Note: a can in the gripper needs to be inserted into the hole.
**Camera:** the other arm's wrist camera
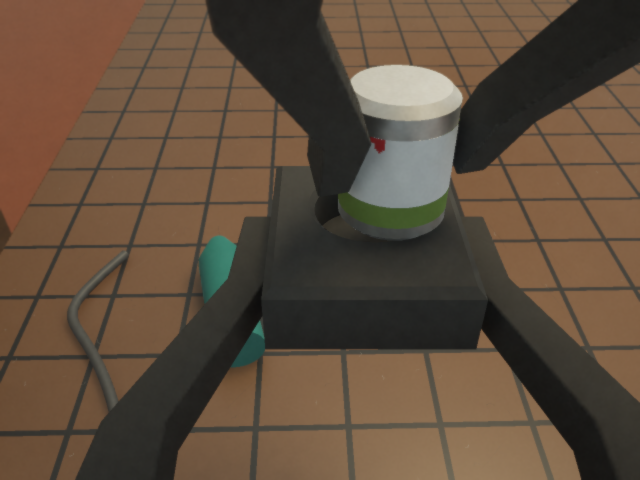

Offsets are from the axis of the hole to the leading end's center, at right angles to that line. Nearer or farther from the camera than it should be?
nearer

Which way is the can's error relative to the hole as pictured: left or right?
Right
